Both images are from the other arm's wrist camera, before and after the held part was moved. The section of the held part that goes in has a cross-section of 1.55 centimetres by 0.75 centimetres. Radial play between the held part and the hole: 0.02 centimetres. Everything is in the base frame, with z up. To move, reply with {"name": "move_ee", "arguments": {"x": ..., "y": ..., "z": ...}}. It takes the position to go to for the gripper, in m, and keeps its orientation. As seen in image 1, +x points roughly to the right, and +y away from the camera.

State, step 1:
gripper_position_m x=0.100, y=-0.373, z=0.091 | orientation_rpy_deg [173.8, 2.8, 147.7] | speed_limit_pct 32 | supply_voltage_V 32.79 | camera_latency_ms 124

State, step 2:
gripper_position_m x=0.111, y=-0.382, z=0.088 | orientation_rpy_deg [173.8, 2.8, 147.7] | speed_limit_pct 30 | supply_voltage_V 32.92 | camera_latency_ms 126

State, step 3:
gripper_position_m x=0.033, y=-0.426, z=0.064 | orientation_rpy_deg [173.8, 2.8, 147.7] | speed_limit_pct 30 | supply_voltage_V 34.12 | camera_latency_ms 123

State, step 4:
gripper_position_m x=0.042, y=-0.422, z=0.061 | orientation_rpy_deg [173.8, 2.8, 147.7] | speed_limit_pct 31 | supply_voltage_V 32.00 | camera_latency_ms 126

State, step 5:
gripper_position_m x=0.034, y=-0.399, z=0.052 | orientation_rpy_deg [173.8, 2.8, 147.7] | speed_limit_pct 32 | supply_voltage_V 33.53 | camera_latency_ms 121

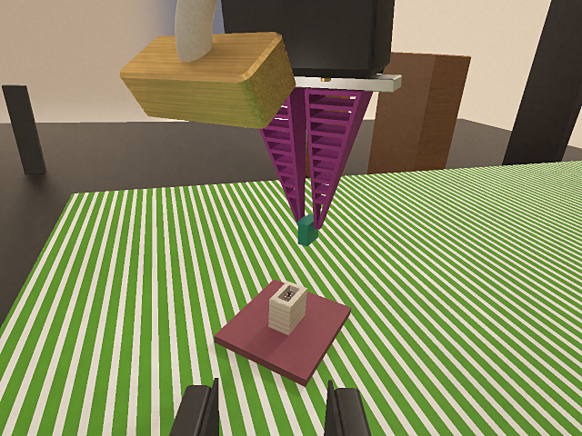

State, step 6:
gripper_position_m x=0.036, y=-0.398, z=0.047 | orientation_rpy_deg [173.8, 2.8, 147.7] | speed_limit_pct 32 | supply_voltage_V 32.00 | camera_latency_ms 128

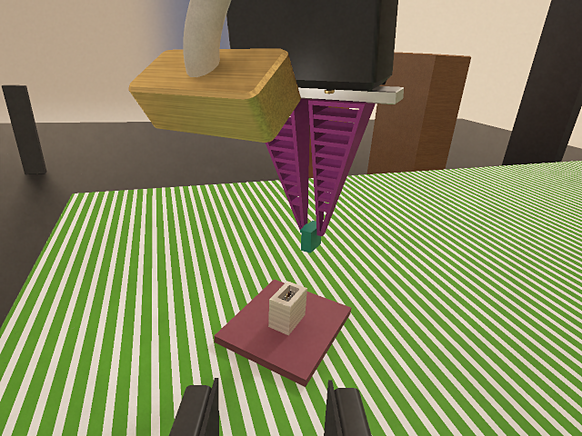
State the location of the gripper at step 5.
x=0.034, y=-0.399, z=0.052
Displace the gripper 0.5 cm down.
{"name": "move_ee", "arguments": {"x": 0.036, "y": -0.398, "z": 0.042}}
